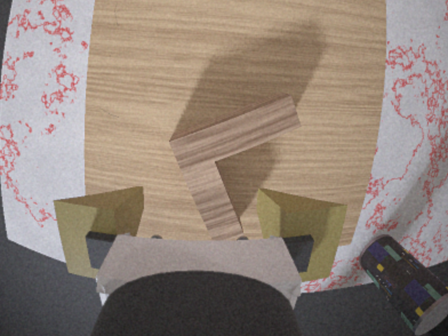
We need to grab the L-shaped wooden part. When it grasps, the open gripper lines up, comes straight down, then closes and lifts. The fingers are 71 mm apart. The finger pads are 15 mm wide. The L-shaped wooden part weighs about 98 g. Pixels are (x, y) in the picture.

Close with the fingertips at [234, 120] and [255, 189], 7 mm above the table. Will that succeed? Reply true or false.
false
